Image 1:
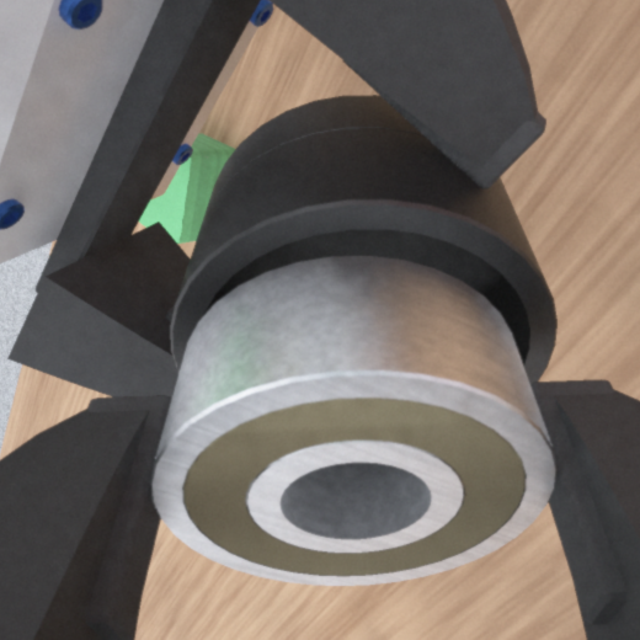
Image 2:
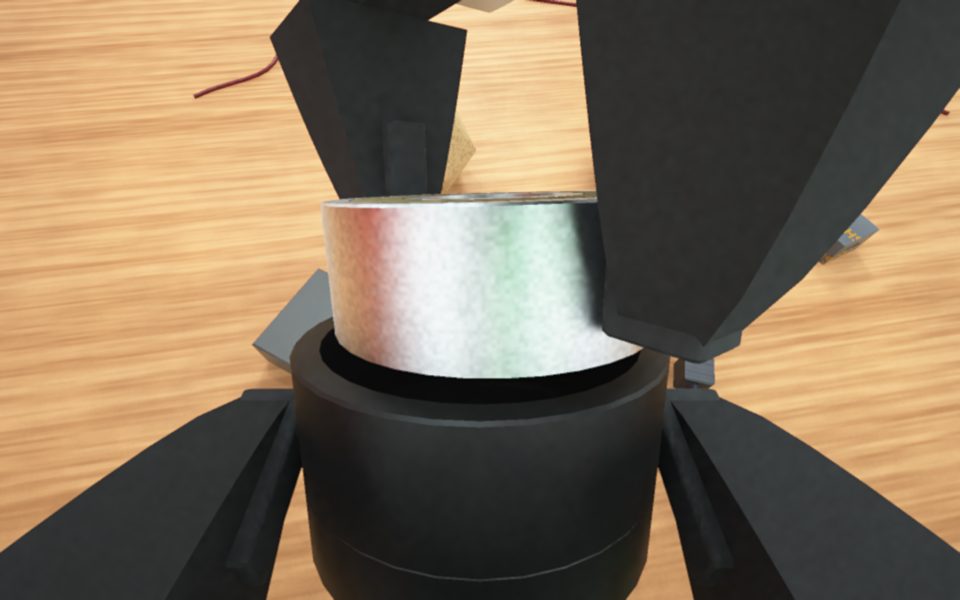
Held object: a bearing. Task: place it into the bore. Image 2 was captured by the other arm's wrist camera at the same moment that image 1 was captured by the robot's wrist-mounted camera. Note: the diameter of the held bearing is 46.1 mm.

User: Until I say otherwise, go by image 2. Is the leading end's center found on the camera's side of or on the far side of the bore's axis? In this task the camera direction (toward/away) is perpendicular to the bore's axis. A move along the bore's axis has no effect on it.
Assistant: camera's side
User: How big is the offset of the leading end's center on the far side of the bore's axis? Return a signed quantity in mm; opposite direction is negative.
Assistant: -1
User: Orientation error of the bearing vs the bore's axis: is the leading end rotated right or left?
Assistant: right
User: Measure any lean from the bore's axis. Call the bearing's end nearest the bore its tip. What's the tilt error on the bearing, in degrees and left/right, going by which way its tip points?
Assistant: 1.6° right
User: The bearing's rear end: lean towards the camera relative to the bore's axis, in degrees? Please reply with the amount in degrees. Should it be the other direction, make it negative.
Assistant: +0.4
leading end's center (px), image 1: (351, 386)
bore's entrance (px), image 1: (364, 361)
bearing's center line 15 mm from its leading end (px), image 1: (355, 486)
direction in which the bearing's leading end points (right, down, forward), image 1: [-0.04, -0.63, 0.78]
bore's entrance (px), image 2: (480, 331)
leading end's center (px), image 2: (495, 313)
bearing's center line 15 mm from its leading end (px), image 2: (493, 211)
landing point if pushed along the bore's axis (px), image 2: (494, 333)
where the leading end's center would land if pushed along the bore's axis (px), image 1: (351, 367)
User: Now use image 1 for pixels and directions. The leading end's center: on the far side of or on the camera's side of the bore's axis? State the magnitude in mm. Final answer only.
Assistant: far side, 1 mm
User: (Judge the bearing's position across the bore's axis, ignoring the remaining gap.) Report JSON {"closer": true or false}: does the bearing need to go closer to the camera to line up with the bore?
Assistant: {"closer": true}
